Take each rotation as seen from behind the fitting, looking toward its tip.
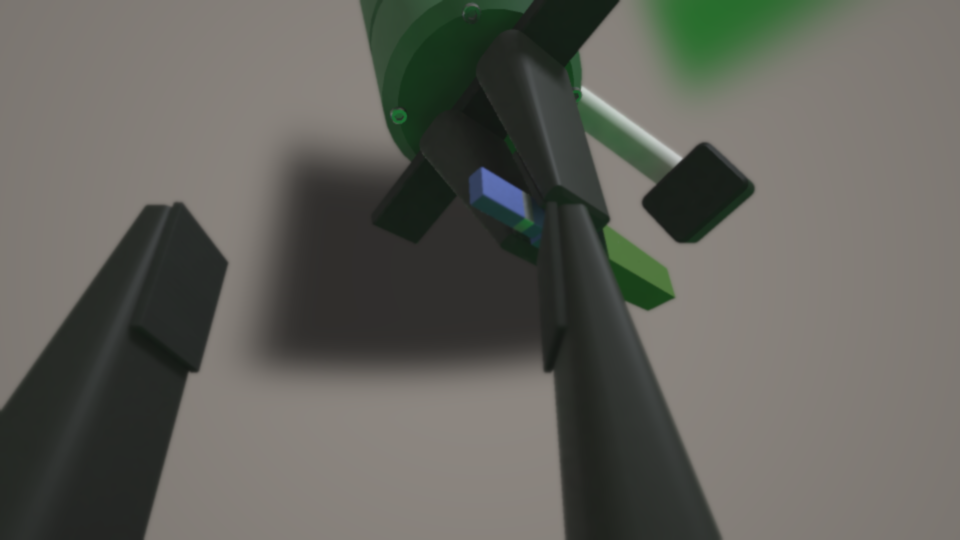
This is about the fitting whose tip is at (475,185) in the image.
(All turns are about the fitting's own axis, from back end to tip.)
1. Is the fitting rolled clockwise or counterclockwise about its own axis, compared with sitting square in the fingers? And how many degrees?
16 degrees counterclockwise

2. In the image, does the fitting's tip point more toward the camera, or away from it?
toward

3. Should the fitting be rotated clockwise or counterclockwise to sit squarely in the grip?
clockwise
